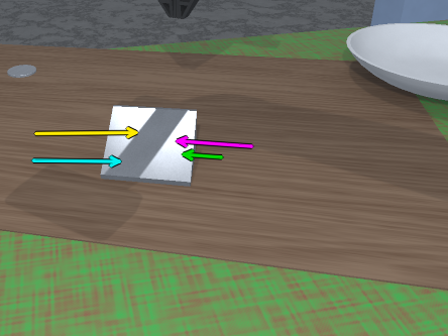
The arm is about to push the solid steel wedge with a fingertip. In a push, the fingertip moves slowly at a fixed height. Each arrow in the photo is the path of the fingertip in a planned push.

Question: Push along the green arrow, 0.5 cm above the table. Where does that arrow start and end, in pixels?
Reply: From (221, 157) to (184, 154)

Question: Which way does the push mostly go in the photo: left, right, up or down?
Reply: left

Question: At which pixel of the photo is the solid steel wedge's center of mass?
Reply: (151, 144)

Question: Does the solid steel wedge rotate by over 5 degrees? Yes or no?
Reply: No
